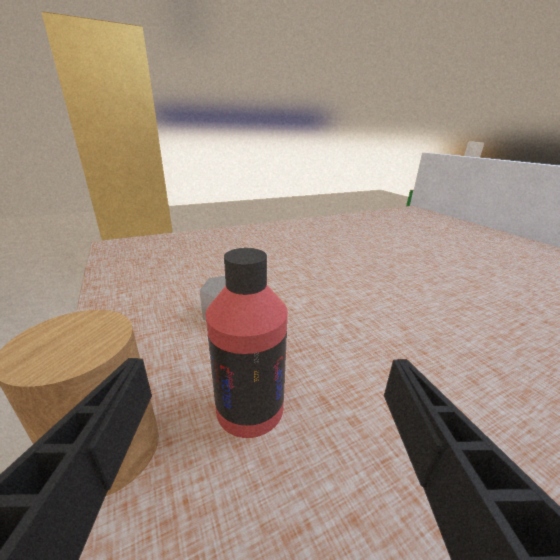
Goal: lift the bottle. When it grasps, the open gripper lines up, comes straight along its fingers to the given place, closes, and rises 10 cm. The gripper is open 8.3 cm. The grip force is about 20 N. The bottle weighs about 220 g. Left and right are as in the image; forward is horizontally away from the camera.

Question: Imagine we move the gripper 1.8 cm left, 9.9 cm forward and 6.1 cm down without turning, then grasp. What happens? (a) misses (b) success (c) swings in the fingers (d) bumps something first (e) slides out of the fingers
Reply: b

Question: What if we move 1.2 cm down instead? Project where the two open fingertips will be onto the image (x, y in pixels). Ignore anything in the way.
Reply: (154, 401) and (381, 401)

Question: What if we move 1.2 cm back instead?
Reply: (132, 407) and (400, 407)

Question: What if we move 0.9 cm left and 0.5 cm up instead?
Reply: (118, 365) and (364, 366)

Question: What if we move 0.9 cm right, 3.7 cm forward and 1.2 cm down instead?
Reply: (203, 336) and (376, 337)

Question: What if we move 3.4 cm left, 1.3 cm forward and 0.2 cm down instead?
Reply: (73, 353) and (289, 354)

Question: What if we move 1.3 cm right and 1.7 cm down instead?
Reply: (190, 410) and (412, 410)

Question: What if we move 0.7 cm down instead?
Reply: (151, 391) and (384, 391)

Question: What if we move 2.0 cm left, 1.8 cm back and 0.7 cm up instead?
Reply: (44, 408) and (342, 407)
